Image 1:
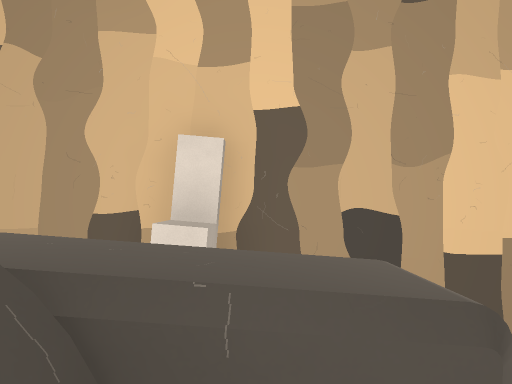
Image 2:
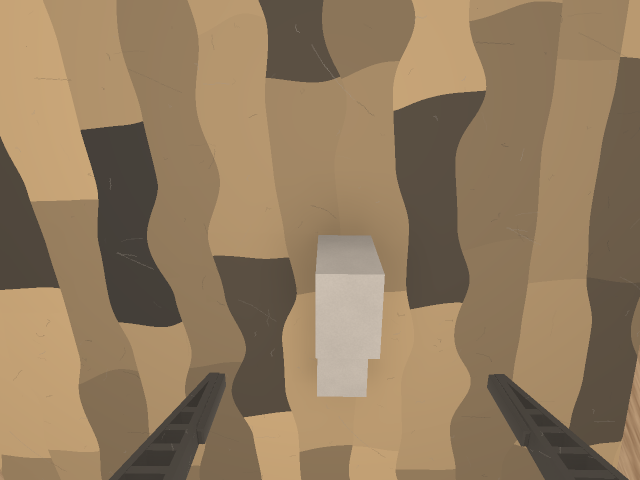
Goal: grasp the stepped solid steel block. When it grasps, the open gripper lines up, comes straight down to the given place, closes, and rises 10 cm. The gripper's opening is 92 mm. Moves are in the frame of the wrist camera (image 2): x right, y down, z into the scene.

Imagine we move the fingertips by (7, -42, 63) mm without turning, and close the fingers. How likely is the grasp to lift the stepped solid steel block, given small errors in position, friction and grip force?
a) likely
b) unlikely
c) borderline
c

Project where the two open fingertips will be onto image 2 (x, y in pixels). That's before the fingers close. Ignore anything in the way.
(267, 253) and (449, 253)

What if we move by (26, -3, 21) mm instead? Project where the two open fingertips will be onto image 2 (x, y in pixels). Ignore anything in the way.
(302, 354) and (531, 355)

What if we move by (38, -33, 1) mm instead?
(333, 286) and (594, 286)
